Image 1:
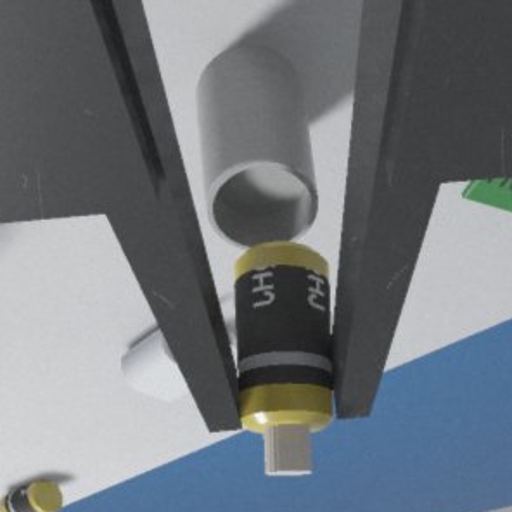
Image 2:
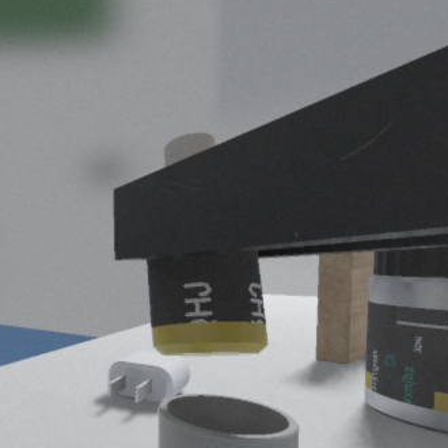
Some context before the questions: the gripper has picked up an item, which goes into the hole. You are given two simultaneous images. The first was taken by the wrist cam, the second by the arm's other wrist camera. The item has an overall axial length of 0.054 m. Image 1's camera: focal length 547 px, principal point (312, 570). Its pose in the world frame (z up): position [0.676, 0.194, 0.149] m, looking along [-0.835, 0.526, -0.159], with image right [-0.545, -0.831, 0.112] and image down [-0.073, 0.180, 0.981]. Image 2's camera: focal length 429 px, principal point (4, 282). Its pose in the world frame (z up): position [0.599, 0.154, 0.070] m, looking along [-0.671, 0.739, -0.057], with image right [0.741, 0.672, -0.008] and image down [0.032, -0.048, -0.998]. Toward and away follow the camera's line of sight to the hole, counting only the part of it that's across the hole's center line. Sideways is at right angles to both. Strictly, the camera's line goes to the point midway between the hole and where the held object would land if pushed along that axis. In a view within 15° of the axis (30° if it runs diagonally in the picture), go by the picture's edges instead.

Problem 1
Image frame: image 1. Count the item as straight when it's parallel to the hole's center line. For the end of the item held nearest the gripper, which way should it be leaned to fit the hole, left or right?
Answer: right

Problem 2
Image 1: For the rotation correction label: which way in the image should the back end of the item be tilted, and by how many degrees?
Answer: Right, 5°

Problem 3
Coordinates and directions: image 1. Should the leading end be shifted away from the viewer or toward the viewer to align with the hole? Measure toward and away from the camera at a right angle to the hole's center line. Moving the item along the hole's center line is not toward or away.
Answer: toward

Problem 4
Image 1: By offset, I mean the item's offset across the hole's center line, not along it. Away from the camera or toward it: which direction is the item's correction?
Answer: Toward the camera.

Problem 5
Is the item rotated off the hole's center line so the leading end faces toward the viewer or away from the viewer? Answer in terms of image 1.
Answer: toward

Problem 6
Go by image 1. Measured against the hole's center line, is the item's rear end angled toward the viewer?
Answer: no

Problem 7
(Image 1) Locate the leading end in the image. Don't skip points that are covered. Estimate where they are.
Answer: (281, 261)

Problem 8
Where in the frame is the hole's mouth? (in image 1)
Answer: (262, 211)

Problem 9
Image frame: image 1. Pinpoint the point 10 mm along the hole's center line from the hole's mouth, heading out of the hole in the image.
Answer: (266, 245)

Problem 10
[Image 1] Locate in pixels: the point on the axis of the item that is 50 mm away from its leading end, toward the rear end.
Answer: (288, 456)

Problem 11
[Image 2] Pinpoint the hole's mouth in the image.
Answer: (224, 412)

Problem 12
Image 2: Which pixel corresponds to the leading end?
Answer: (208, 354)

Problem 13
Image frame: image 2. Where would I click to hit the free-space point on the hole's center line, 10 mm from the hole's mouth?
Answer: (225, 371)

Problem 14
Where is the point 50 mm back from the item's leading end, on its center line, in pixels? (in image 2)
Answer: (190, 161)

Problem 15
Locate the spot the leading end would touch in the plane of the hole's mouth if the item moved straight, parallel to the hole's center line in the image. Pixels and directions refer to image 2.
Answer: (207, 411)

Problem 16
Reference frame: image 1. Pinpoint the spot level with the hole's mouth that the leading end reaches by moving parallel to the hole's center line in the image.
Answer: (275, 214)
